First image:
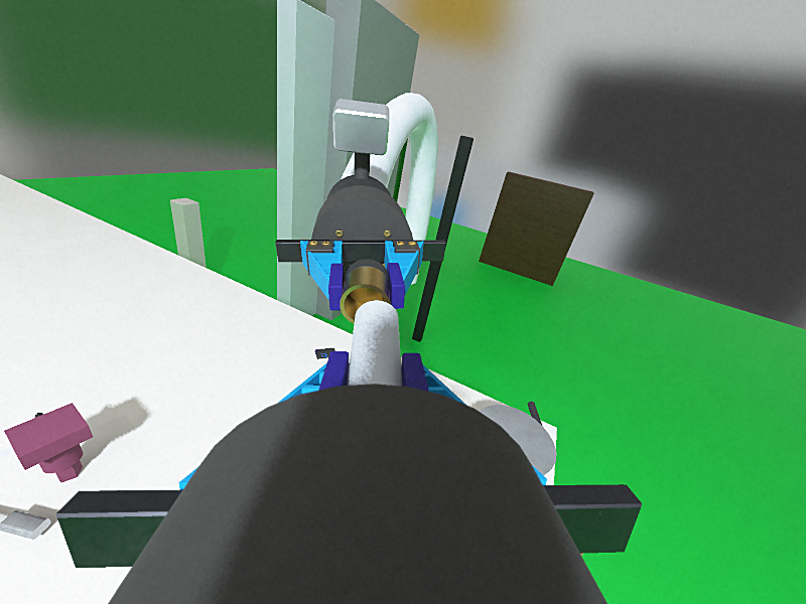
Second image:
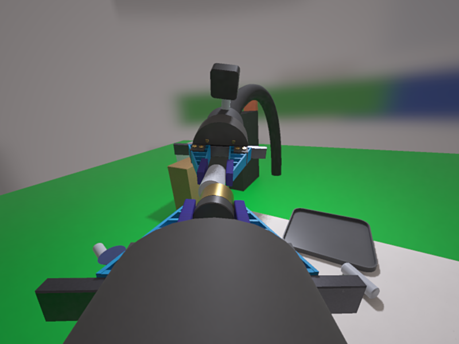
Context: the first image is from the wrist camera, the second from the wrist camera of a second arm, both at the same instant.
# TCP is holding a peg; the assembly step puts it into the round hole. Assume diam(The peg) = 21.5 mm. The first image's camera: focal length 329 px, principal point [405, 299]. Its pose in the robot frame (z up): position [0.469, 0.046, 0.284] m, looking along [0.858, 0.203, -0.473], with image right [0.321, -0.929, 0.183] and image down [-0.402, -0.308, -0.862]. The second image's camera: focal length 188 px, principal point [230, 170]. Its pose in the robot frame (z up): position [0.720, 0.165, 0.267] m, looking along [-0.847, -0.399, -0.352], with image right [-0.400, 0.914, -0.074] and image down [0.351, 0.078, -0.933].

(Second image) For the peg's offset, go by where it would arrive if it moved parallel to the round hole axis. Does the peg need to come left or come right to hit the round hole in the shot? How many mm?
Right, 6.1 mm
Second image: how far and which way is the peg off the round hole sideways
6.1 mm left
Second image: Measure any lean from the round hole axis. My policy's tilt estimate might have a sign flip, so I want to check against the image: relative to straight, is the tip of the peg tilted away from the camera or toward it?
The tip is tilted toward the camera.
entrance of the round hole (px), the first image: [365, 306]
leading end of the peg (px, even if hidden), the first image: [376, 316]
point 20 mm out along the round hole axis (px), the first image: [363, 328]
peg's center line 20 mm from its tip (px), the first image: [376, 343]
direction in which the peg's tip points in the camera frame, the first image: [-0.05, -0.55, 0.83]
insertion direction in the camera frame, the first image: [-0.06, -0.52, 0.85]
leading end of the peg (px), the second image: [210, 193]
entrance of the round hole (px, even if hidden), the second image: [217, 198]
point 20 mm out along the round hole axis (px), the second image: [219, 188]
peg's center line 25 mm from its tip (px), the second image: [213, 182]
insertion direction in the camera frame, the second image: [-0.02, 0.32, -0.95]
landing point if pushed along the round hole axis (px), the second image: [209, 198]
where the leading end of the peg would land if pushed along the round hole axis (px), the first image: [377, 306]
